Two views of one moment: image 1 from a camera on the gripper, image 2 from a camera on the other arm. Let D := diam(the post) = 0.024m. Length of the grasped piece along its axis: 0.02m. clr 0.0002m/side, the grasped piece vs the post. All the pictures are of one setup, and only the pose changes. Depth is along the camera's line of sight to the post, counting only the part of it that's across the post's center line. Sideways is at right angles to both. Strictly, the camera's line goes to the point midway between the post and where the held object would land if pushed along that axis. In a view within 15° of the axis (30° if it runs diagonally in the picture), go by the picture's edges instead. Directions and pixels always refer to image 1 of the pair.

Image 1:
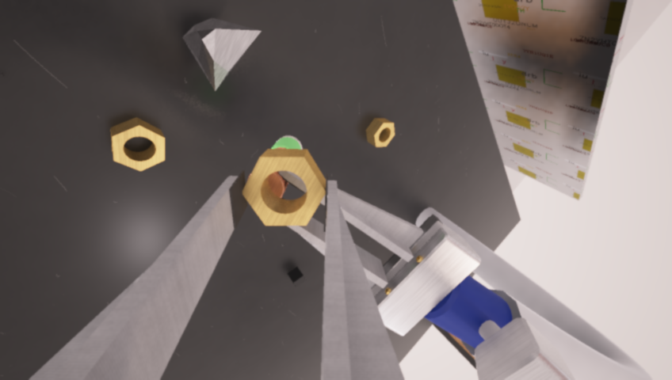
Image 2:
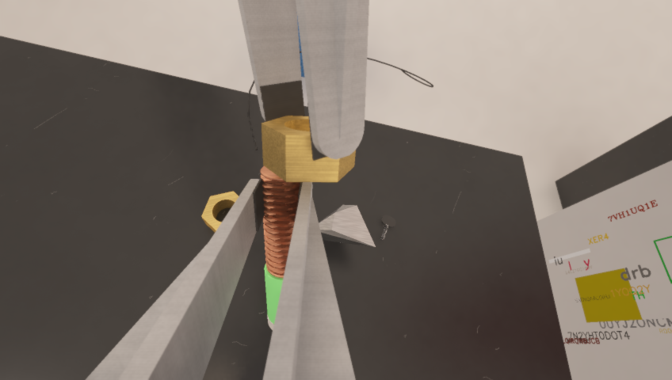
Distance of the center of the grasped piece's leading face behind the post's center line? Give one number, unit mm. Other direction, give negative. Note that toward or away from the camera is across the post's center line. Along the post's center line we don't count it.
-13.1
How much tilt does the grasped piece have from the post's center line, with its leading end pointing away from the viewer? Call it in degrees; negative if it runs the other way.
1
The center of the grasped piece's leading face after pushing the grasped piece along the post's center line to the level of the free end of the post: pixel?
[290, 178]
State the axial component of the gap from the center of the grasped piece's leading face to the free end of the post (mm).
5.4 mm

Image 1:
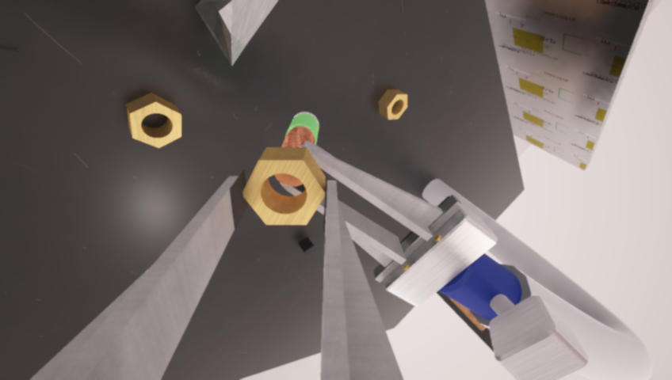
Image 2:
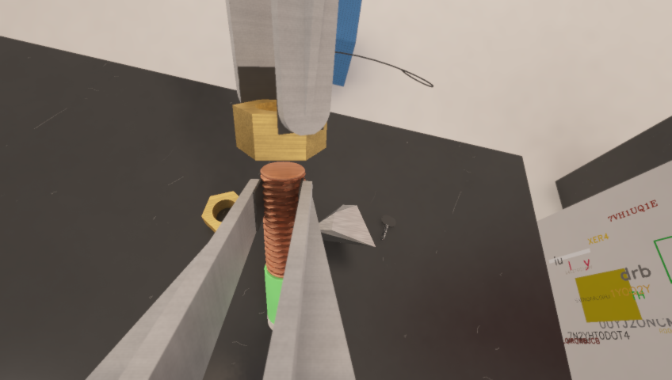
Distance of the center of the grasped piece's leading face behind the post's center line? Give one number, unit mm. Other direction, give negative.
0.0
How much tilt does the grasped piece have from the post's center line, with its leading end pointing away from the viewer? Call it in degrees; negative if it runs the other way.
0
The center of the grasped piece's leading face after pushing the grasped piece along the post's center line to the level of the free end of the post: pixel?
[291, 170]
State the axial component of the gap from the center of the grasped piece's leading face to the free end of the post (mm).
11.5 mm

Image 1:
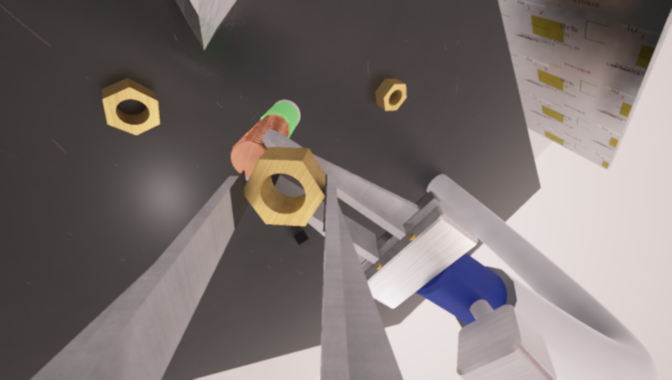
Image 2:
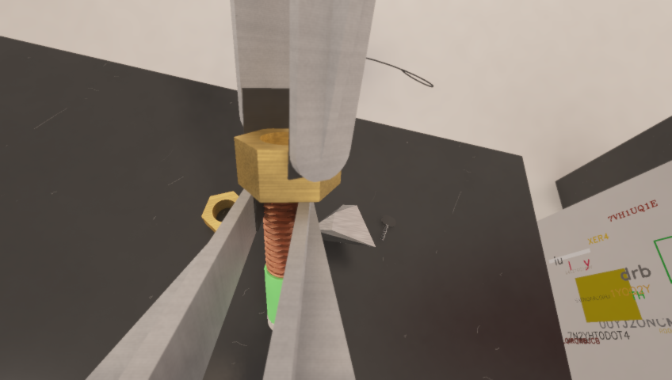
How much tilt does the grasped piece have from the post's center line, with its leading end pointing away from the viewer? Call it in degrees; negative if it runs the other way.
0
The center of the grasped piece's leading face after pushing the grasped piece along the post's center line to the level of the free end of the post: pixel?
[292, 176]
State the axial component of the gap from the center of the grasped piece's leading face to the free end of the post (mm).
3.3 mm

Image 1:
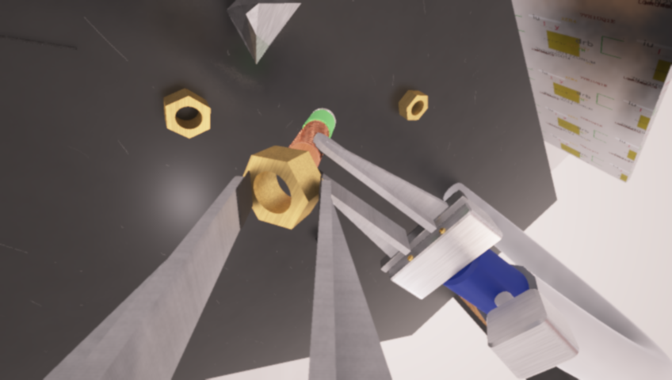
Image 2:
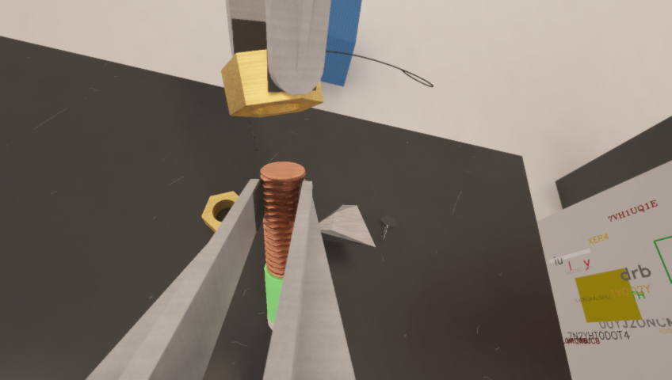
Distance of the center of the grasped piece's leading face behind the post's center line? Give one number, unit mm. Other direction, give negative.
1.6
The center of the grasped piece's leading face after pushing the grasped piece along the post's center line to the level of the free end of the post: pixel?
[303, 161]
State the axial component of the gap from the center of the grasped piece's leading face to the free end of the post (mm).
30.8 mm

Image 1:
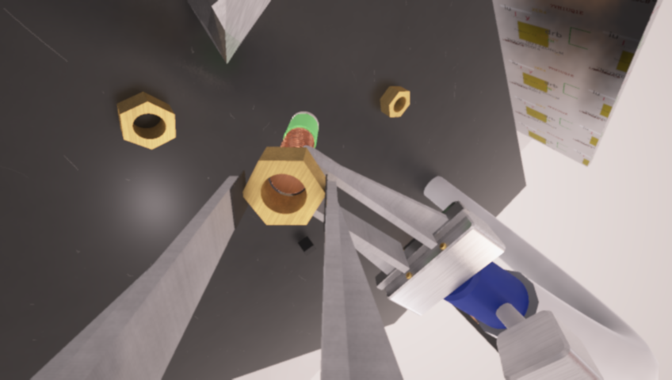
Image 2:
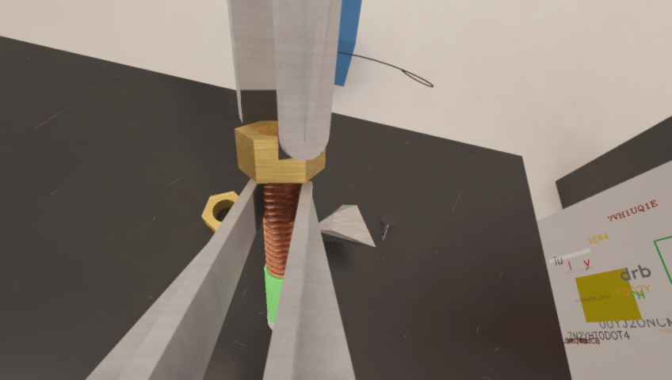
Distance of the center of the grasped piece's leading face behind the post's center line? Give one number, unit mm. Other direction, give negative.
0.2
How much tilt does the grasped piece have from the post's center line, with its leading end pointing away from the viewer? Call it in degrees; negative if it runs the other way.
0
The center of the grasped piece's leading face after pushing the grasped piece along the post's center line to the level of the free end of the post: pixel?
[289, 177]
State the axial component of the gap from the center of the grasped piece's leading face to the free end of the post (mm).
0.4 mm
